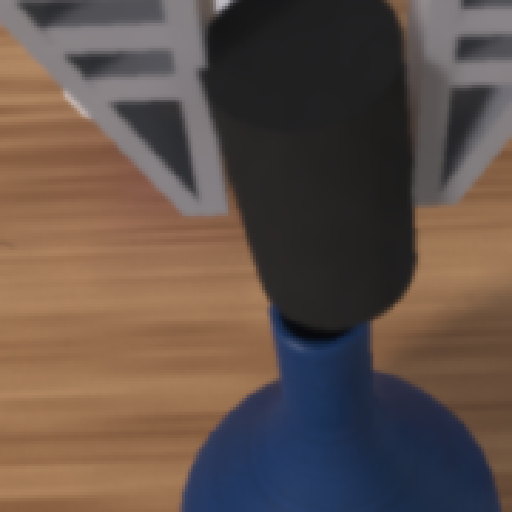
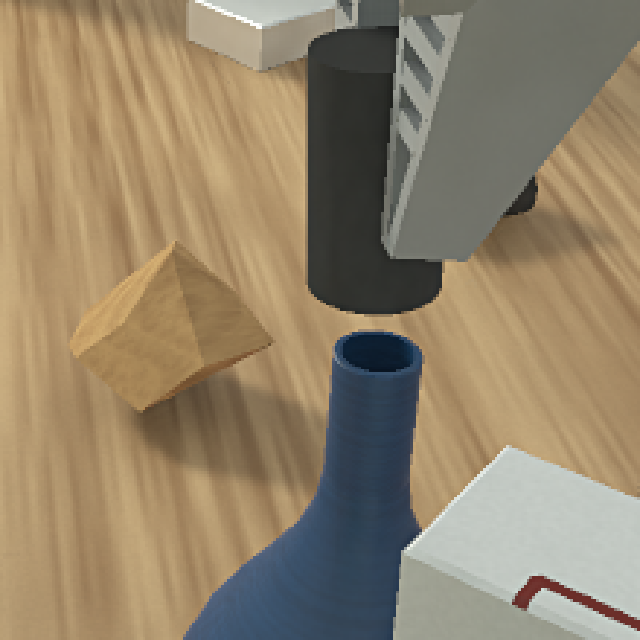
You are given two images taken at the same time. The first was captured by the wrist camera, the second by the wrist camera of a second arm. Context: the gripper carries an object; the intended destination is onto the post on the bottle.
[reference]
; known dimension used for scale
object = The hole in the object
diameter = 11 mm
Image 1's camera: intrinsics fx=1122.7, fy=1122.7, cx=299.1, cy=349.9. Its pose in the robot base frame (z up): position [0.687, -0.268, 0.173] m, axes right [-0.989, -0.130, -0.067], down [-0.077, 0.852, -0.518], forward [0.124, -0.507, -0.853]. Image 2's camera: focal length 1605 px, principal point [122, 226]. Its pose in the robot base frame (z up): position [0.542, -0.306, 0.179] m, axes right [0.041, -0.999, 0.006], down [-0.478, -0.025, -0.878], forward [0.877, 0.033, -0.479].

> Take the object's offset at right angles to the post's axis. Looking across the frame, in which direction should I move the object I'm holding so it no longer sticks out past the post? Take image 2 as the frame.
To the right.
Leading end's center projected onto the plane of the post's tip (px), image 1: [341, 322]
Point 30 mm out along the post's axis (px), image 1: [300, 98]
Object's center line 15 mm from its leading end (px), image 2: [376, 161]
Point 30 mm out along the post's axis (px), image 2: [401, 117]

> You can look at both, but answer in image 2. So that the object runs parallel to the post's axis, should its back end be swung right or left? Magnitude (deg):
4 degrees right
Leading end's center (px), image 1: [337, 261]
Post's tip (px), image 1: [319, 307]
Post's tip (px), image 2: [378, 352]
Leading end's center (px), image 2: [374, 284]
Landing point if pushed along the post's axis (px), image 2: [366, 363]
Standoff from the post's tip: 10.5 mm

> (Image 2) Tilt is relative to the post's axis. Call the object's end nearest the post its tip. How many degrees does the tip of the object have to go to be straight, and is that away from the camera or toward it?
2°, away from the camera

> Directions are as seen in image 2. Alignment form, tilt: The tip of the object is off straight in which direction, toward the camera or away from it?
The tip is off straight by 2° toward the camera.

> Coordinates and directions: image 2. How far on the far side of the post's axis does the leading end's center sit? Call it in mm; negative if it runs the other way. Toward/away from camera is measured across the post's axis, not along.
-2.5

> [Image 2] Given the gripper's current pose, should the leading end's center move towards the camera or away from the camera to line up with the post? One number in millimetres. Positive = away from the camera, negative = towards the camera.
2.5
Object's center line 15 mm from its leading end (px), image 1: [319, 160]

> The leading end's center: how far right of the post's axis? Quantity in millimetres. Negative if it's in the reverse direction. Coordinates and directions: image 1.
2.0

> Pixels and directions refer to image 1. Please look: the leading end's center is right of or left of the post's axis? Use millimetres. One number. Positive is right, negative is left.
2.0
